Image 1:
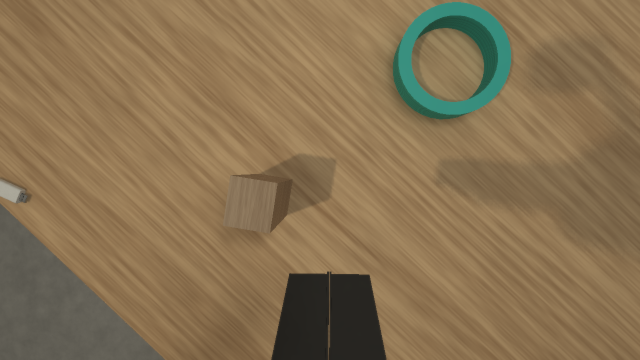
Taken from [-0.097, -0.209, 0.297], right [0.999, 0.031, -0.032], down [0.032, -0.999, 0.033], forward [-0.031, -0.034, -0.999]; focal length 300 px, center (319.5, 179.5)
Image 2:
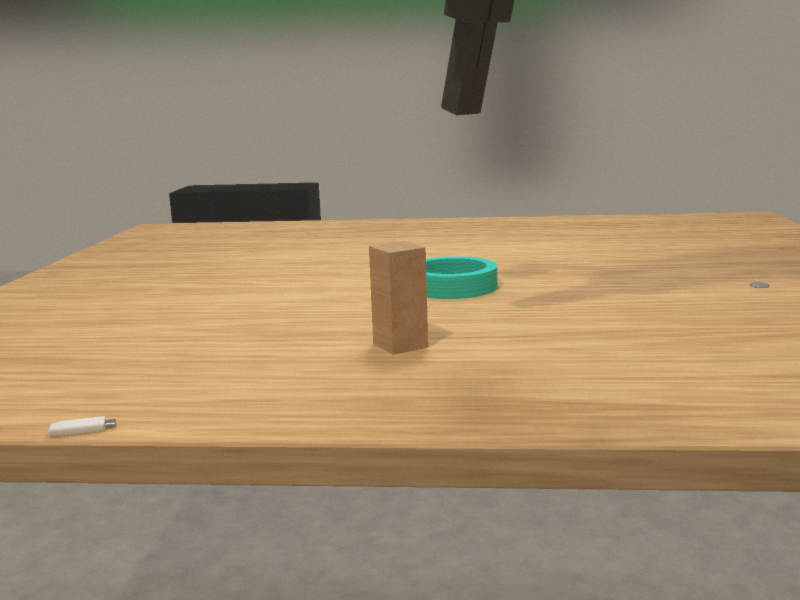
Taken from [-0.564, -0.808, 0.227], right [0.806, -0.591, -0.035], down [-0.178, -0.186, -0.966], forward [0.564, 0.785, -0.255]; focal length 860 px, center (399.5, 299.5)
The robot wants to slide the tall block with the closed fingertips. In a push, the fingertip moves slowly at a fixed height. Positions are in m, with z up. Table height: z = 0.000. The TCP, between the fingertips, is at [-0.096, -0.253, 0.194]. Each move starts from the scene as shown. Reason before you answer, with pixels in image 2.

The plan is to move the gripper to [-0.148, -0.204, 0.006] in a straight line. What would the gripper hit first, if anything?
Path of the gripper's tip: [460, 111] to [383, 329]
Height above the table: 0.194 m to 0.006 m
After 0.113 m, a finger hits the tall block at [412, 243].
Answer: The tall block

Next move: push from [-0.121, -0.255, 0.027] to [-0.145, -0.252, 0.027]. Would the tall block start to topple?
Center of mass: [398, 296]
Path: [443, 313] to [418, 317]
The push is 0.027 m up, and the edge of the base is 0.020 m past the center of mass.
Tipping takes table friction over about 0.7, and most tables have less.
Answer: No.

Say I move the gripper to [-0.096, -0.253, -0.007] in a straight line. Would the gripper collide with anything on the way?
Path of the gripper's tip: [460, 111] to [464, 343]
Height above the table: 0.194 m to -0.007 m
After 0.192 m, a finger hits the table at [470, 339].
Answer: Yes.

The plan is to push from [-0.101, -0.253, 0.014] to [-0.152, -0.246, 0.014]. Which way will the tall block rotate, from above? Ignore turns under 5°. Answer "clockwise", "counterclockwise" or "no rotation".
Center of mass: [398, 296]
Path: [459, 322] to [408, 332]
Looking along the push, its line passes 0.010 m left of the center of mass.
Pushing on the left turns it clockwise.
Answer: clockwise
